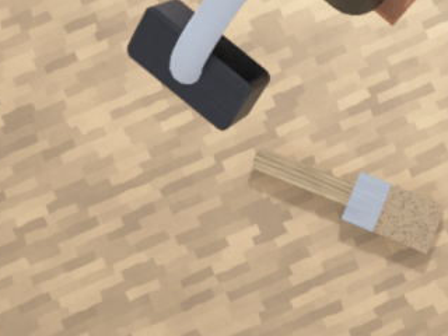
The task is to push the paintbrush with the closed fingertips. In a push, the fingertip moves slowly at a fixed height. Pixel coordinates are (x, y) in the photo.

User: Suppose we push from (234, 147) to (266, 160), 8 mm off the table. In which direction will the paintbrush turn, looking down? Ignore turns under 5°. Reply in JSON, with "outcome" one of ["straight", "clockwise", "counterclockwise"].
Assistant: {"outcome": "straight"}
